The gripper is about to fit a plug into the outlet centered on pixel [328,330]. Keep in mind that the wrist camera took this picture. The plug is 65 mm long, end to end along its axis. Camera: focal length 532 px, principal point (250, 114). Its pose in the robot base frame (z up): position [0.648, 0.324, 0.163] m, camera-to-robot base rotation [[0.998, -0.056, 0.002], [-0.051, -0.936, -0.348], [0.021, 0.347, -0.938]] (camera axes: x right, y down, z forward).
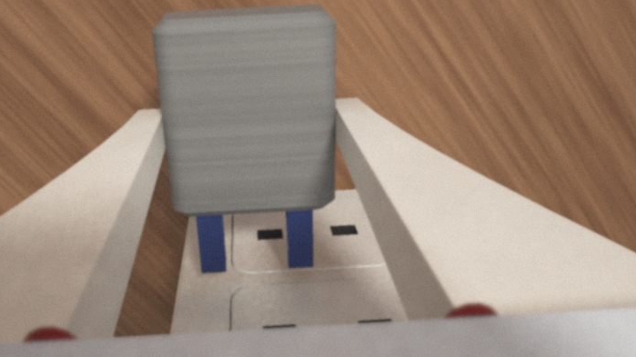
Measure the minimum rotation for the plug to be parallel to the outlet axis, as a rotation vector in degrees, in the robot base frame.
[0, 0, 0]
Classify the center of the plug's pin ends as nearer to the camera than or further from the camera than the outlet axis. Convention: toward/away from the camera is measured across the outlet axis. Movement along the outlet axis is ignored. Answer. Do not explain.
Further
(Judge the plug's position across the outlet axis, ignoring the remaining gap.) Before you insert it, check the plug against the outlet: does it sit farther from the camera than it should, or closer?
Farther
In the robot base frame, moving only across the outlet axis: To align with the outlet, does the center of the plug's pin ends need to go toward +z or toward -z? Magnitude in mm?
18.6 mm +z
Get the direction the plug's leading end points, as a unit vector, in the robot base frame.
[0.00, -1.00, 0.00]
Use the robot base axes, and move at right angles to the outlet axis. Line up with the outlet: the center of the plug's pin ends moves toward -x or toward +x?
+x
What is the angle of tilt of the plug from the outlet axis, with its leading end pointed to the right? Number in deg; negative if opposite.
0
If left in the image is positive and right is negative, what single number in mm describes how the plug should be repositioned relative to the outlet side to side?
-16.6 mm
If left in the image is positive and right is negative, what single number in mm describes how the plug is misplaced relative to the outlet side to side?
+16.6 mm
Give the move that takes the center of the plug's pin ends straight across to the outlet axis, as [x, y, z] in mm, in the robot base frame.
[15.3, 0.0, 18.6]
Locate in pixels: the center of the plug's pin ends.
(257, 266)
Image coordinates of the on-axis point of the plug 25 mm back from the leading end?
(252, 179)
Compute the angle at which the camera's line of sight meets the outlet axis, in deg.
48
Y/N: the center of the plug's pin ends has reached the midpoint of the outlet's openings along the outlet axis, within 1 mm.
No
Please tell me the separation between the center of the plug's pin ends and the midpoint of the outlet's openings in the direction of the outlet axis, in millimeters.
4.7
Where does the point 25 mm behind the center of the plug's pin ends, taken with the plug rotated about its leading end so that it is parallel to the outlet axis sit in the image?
(252, 179)
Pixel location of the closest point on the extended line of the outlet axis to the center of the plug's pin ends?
(328, 314)
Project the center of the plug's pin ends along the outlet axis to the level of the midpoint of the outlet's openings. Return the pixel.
(258, 281)
